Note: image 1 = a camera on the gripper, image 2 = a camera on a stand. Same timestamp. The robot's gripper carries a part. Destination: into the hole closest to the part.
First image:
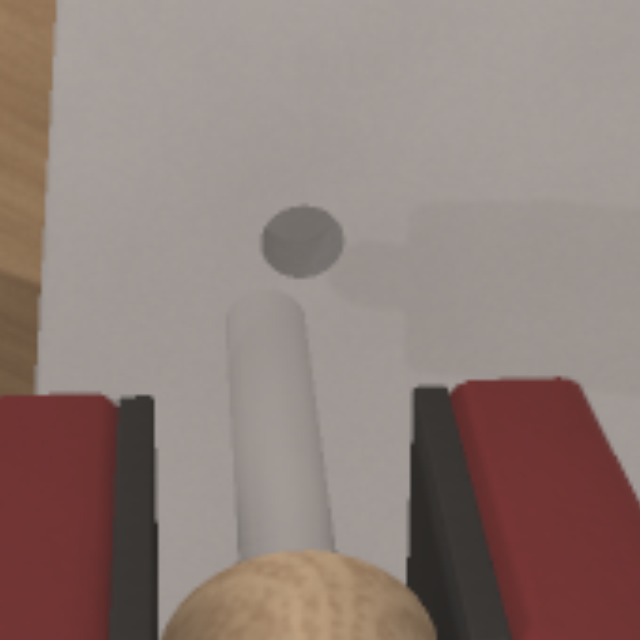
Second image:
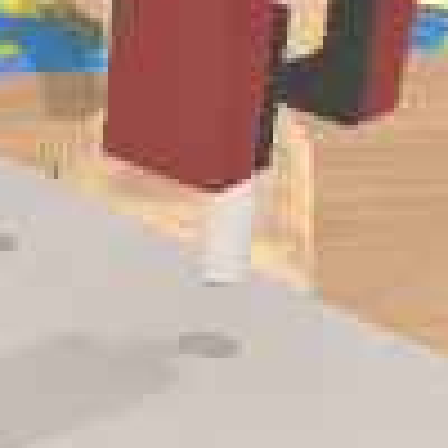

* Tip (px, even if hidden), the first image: (264,315)
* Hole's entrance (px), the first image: (302,242)
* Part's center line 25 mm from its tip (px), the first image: (288,566)
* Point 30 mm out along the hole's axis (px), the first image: (341,517)
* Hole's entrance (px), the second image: (207,344)
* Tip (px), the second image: (218,279)
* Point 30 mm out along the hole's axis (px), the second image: (237,116)
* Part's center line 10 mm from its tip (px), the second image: (228,203)
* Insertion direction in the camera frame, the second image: [-0.09, 0.90, 0.44]
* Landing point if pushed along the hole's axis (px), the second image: (211,330)
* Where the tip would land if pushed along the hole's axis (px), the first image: (259,263)
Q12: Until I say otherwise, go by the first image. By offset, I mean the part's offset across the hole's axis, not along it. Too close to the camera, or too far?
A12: Too far.
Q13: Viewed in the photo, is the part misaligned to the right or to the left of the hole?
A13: Left
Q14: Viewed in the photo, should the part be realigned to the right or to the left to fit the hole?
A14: Right
